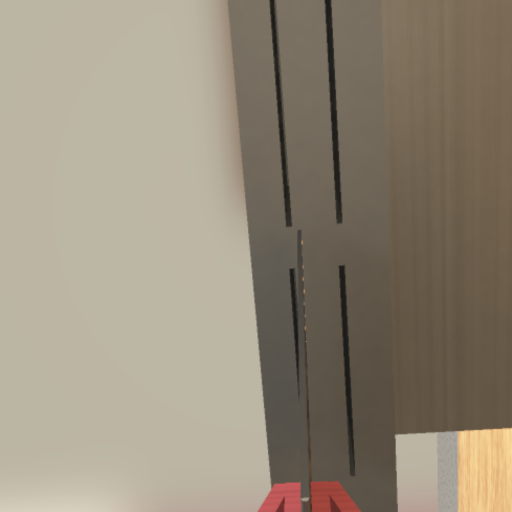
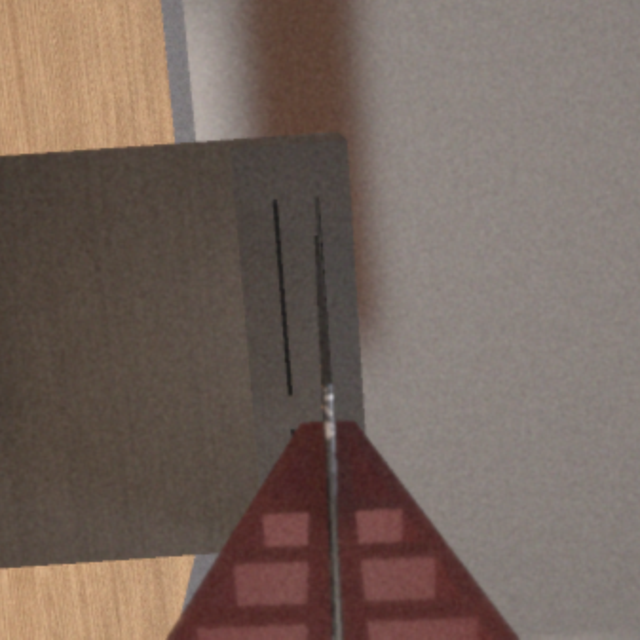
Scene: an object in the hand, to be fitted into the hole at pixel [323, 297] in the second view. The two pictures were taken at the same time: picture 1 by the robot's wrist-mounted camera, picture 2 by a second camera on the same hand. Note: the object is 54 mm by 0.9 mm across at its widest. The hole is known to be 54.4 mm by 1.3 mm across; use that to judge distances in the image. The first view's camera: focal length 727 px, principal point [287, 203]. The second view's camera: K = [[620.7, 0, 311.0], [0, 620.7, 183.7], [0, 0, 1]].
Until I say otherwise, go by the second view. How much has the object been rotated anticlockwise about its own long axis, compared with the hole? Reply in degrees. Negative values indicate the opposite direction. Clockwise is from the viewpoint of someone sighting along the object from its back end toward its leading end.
-1
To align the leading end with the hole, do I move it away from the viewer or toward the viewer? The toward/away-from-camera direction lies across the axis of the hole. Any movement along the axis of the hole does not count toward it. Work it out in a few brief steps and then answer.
The second view: leading end at [320, 334], hole at [323, 297]
The first view: leading end at [304, 343], hole at [300, 378]
Let g be the gap along the axis, d the offset away from the second view's camera, and s the offset to the right in the second view
s ≈ -1.6 mm
In the second view it looks 9.6 mm out along the axis: 0.31 g + 0.95 d + 0.01 s = 9.6
In the first view it looks -7.7 mm out along the axis: 0.5 g - 0.87 d + 0.05 s = -7.7
Solving: g = 1.5 mm, d = 9.6 mm
Answer: Toward
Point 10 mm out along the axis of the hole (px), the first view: [300, 401]
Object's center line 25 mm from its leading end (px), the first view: [305, 404]
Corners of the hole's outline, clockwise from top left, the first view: [289, 272], [295, 272], [309, 474], [304, 475]
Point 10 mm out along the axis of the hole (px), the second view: [324, 309]
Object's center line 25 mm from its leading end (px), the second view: [323, 375]
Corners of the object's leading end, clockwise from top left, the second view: [314, 240], [318, 240], [326, 424], [323, 424]
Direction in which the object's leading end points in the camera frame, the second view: [-0.01, -0.13, 0.99]
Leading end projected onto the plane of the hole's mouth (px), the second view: [320, 332]
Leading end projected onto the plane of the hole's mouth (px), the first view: [304, 340]
